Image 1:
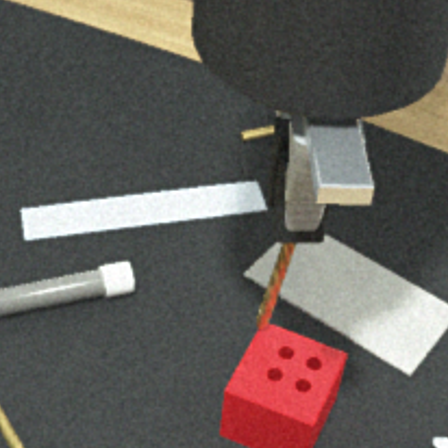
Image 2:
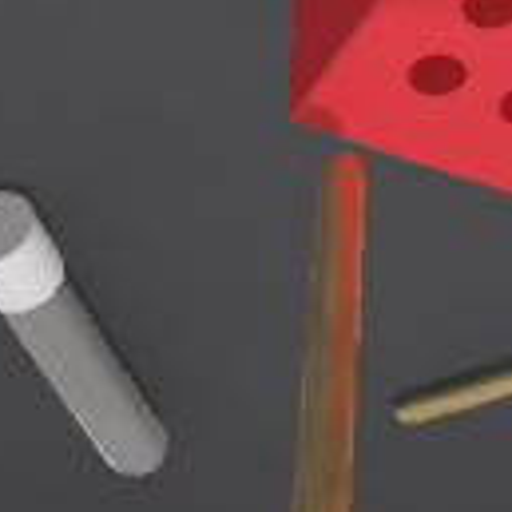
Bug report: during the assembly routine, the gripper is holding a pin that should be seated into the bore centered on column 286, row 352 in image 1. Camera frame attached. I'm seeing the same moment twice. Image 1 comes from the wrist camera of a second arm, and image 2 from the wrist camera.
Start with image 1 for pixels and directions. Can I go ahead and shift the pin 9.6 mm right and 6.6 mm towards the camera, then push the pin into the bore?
No. Swing the pin's tail end 8° left and 4° towards the camera, pivoting on its tip. Then make that move, and guide it straight in.
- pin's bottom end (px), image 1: [260, 325]
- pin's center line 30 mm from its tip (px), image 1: [283, 261]
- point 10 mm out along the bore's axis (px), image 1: [289, 333]
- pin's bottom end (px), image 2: [343, 163]
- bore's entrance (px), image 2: [437, 75]
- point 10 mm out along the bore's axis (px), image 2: [443, 157]
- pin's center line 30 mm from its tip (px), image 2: [327, 405]
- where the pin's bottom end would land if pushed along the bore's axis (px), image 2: [343, 134]
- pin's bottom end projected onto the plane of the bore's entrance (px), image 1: [259, 332]
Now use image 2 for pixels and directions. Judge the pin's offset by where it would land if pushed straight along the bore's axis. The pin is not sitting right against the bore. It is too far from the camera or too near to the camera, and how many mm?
Too far from the camera, by 7.6 mm.
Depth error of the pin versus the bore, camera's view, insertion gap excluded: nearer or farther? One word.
farther
